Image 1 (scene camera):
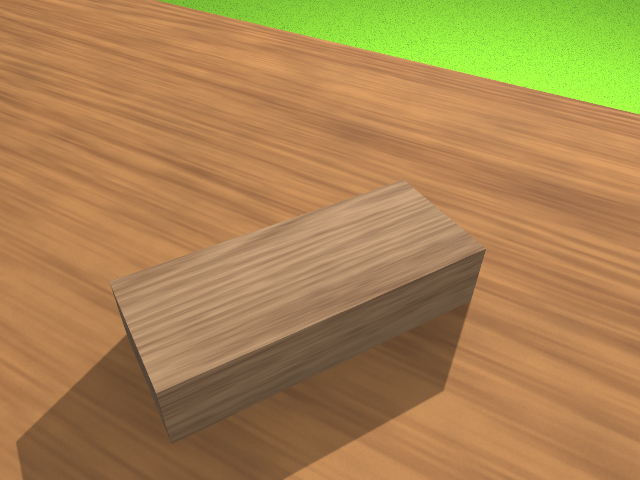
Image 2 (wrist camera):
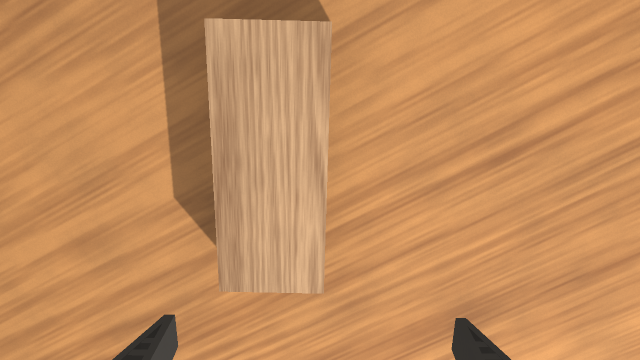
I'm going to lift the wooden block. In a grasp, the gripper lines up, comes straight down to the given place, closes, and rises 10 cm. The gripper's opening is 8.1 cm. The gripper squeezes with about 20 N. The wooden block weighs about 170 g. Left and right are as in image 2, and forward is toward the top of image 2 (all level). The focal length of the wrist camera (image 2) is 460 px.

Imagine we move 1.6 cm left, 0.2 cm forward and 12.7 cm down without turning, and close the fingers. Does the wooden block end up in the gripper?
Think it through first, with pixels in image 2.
Open fingertips: [214, 180] and [361, 182]
Their height above the table: 1.9 cm
Way in: clear.
The fingers overlap it by 1.4 cm from their tips.
Width at the pads: 5.9 cm
Once gripped, the pads press on it head-on.
Weight: about 170 g
Center of mass: [273, 160], 1.1 cm horizontally from the middle of where it's gripped
The pads can hold that.
Answer: Yes

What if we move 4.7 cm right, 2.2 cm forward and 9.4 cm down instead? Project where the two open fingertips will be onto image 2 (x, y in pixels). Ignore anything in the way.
[330, 164] and [502, 166]

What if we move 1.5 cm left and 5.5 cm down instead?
[180, 244] and [380, 246]

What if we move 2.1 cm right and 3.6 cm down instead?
[263, 267] and [484, 270]

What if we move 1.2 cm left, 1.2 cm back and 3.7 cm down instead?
[177, 295] and [392, 297]

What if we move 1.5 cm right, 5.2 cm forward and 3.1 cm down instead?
[235, 131] and [488, 134]

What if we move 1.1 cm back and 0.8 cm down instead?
[187, 343] and [443, 346]

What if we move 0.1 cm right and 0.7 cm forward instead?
[178, 308] and [460, 312]
